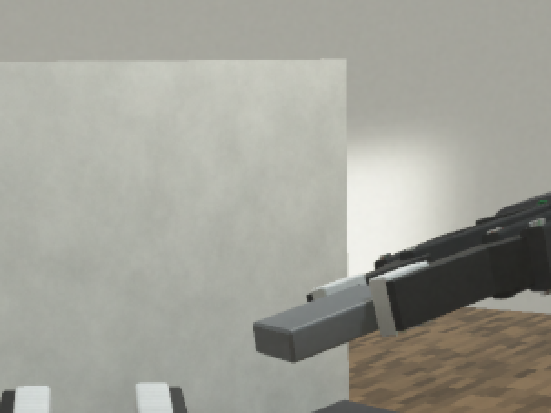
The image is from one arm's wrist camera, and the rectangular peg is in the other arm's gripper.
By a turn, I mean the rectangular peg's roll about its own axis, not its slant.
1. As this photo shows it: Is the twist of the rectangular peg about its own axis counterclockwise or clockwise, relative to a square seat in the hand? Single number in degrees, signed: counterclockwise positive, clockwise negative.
-11
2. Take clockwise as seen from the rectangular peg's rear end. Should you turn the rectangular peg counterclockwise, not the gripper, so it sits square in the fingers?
No
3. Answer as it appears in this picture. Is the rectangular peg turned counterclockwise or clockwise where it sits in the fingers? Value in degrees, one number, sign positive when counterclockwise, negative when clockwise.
-11
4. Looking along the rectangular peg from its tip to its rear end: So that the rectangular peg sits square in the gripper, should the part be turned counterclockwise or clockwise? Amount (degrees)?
Counterclockwise, 11°
